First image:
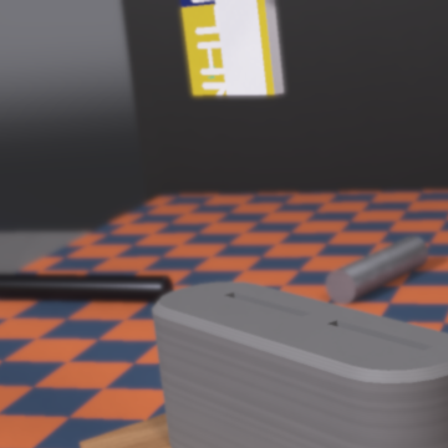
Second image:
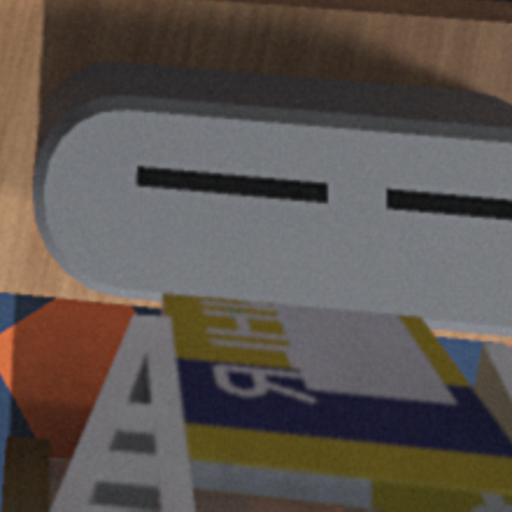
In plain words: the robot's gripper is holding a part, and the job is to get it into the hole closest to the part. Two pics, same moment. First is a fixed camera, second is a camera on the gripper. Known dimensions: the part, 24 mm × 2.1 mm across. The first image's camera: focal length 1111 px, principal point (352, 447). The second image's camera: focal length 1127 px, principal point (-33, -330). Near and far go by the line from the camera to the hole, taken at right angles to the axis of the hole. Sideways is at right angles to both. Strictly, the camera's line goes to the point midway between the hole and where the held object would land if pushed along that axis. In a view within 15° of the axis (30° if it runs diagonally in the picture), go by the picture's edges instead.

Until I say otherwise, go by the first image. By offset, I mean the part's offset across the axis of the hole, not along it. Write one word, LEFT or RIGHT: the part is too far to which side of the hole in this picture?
LEFT

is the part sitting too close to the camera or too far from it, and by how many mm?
too close to the camera, 1 mm

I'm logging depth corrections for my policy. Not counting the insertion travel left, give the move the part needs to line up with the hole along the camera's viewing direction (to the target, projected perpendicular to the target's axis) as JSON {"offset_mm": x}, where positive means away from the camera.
{"offset_mm": 1}

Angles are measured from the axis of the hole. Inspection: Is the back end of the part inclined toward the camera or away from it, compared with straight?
The back end is inclined 2° away from the camera.

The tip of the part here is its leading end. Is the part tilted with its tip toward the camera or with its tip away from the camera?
It's tilted 2° with its tip toward the camera.

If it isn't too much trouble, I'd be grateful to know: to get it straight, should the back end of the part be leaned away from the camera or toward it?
Toward
